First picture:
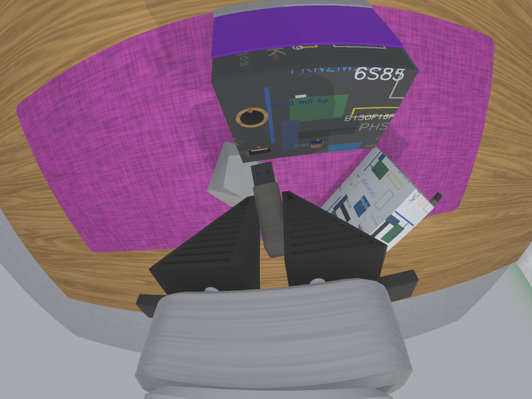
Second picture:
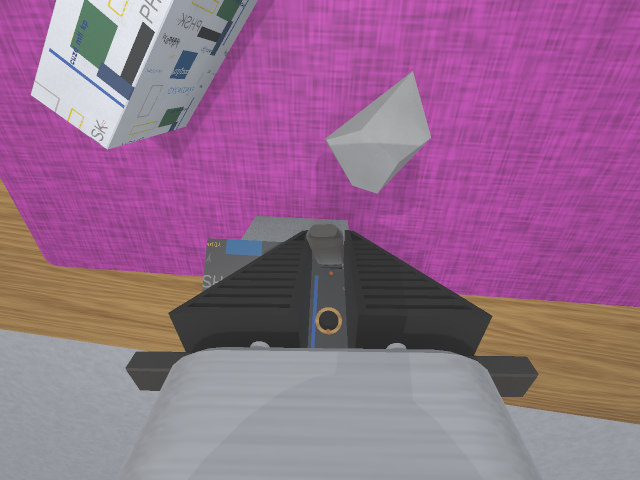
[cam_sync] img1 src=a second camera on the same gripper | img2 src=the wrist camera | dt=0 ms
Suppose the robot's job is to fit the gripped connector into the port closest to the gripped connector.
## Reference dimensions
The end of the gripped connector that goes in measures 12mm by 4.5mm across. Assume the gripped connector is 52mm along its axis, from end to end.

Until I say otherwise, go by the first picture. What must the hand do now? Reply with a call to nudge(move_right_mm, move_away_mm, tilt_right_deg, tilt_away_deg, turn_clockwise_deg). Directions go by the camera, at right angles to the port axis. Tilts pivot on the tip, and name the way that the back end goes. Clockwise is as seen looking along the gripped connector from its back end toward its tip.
nudge(0.0, 0.0, -4, -12, 3)
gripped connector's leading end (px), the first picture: (261, 164)
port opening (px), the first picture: (259, 151)
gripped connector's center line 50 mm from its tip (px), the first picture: (278, 251)
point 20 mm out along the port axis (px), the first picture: (263, 182)
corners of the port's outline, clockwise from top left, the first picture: (248, 151), (270, 147), (270, 152), (249, 155)
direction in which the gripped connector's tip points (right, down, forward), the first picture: [-0.19, -0.98, 0.10]
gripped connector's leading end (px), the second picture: (331, 263)
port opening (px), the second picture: (331, 263)
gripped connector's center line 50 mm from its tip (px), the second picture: (323, 232)
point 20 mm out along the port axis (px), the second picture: (331, 262)
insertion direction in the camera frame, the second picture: [0.04, 0.11, 0.99]
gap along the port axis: 8.5 mm
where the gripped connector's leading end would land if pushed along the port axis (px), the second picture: (331, 263)
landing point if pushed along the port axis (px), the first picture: (259, 151)
